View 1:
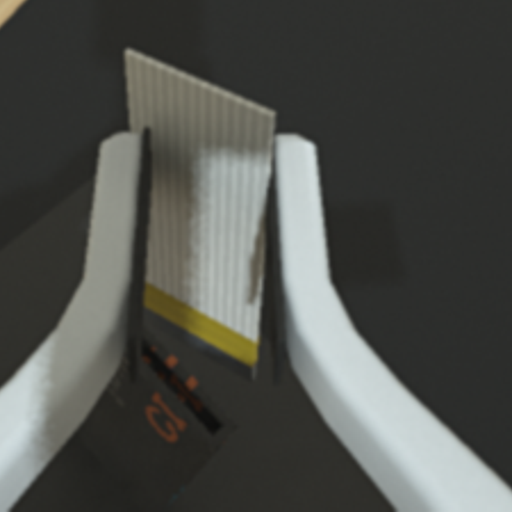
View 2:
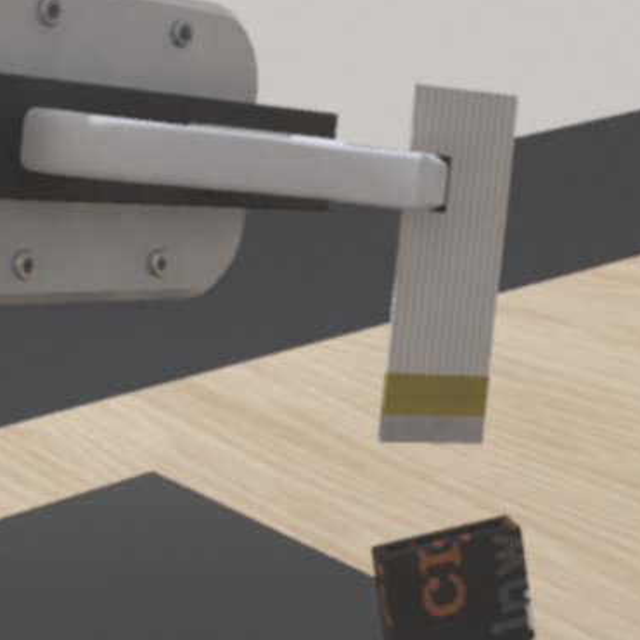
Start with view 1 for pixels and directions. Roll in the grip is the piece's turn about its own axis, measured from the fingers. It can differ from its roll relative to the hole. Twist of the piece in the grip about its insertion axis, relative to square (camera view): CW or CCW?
CW
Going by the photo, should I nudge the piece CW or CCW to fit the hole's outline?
Nudge it 10.7° CW.
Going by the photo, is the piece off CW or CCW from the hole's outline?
It's off 10.7° CCW.
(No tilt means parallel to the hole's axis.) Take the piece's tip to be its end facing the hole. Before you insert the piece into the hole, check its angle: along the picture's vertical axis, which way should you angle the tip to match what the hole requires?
Up
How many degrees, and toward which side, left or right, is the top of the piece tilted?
13.5 degrees, left
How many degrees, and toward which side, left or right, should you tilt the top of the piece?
13.5 degrees, right
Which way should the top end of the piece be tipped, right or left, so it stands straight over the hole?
It should be tipped right.
